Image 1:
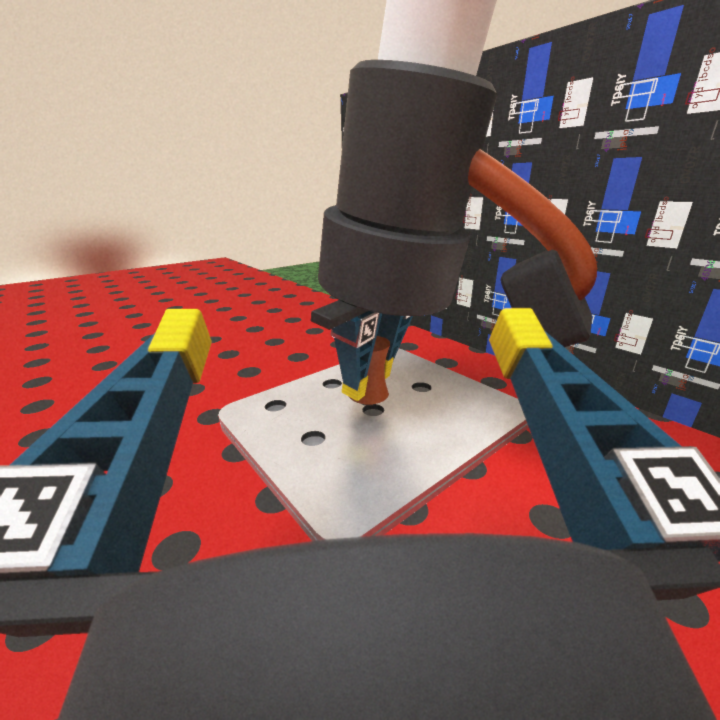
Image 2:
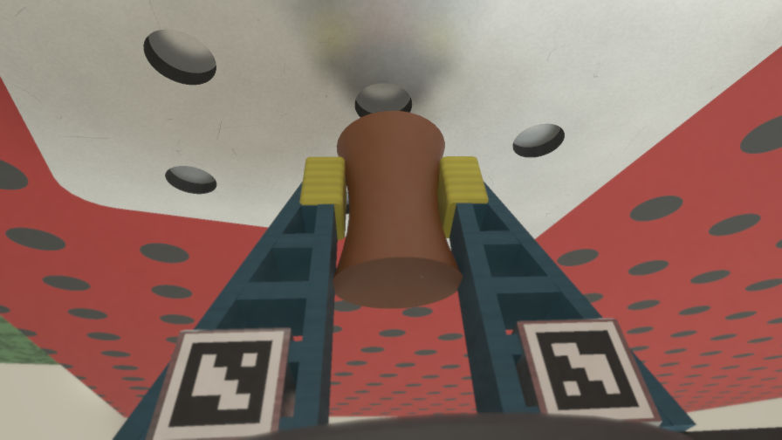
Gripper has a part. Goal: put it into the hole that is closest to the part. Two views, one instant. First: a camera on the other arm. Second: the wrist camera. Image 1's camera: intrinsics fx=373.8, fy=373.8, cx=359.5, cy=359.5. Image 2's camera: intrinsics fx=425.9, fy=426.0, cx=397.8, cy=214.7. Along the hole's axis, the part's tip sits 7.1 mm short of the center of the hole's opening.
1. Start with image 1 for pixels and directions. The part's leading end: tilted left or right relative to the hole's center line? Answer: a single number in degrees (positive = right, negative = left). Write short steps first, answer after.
Leading end at (368, 400)
20 mm back along its center line: (368, 374)
If it were straight, that would be at (368, 374)
The difference has a component of 0.1 px right
At about 1.52 px/mm, that's 0.1 / 1.52 = 0.1 mm
Its back end leans asin(0.1 / 20) = 0° that way
Final answer: 0

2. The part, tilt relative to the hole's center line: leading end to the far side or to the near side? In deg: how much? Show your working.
Leading end at (368, 400)
20 mm back along its center line: (368, 374)
If it were straight, that would be at (368, 374)
The difference has a component of 0.0 px to the near side
At about 0.71 px/mm, that's 0.0 / 0.71 = 0.0 mm
Its back end leans asin(0.0 / 20) = 0° that way
Final answer: 0 deg
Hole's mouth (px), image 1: (373, 409)
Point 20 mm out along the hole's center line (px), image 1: (373, 384)
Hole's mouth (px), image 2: (383, 105)
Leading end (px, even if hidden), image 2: (390, 133)
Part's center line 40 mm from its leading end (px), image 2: (396, 274)
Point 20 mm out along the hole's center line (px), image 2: (385, 165)
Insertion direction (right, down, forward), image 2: [-0.04, -0.85, 0.52]
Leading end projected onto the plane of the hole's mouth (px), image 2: (389, 113)
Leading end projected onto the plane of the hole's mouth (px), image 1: (368, 409)

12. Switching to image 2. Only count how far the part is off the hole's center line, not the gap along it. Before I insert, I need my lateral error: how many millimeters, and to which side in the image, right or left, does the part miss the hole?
1.5 mm, right

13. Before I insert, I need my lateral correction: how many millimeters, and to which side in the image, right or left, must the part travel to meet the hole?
1.5 mm, left

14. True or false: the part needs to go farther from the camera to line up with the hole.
False
